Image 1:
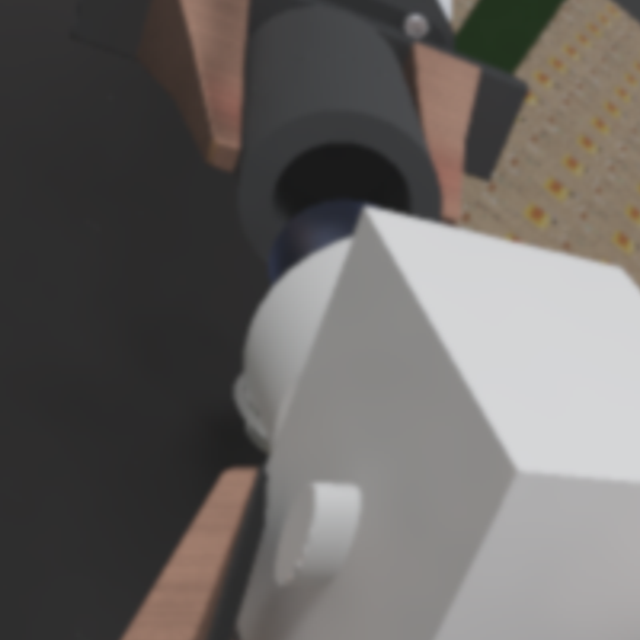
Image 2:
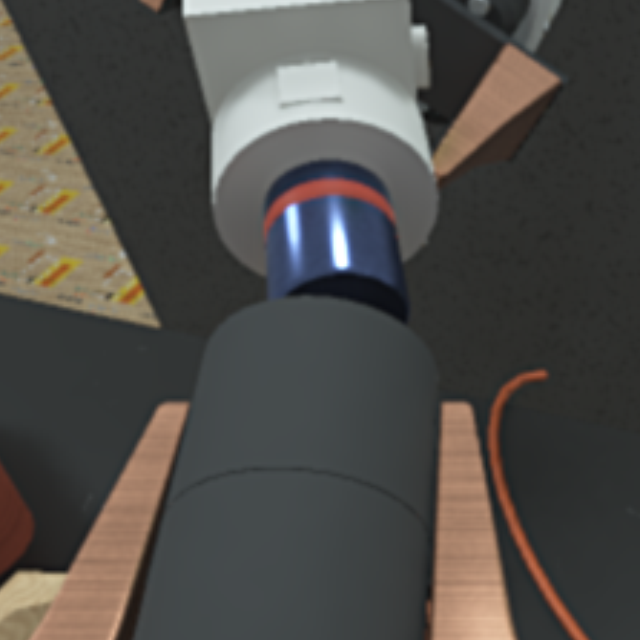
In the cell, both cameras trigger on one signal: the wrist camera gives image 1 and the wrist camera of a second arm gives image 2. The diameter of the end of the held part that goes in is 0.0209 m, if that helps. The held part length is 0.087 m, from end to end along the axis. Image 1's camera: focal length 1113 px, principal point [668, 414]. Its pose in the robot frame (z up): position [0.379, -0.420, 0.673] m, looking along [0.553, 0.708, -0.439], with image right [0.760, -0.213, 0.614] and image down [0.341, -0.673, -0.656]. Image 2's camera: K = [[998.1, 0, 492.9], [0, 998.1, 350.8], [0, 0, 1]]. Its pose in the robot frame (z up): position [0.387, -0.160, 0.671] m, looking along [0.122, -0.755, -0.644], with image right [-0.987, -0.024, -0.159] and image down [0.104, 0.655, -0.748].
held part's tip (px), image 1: [338, 259]
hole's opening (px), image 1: [343, 205]
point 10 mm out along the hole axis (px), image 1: [348, 233]
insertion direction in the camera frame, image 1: [-0.30, -0.57, 0.76]
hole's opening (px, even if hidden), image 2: [322, 376]
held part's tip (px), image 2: [341, 320]
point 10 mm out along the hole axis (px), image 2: [330, 322]
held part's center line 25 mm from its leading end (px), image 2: [328, 208]
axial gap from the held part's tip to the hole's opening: 13.2 mm
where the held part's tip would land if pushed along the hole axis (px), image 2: [331, 390]
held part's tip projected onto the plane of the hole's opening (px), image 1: [332, 221]
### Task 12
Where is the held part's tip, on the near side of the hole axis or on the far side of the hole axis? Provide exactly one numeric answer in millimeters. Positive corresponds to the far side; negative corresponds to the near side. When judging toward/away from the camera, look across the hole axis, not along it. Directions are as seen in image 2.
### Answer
2.9
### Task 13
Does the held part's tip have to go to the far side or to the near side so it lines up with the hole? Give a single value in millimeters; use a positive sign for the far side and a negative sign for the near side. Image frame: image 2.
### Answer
-2.9
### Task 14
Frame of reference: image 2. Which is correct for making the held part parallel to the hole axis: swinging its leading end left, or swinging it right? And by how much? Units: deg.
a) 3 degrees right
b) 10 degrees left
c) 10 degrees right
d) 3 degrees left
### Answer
b
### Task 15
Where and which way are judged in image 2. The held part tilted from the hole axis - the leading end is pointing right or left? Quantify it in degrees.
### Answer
10 degrees right
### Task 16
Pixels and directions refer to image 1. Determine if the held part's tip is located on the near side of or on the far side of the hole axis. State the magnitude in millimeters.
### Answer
2.5 mm to the far side
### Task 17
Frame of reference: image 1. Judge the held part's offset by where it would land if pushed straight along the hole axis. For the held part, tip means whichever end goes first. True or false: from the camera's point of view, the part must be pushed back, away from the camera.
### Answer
False
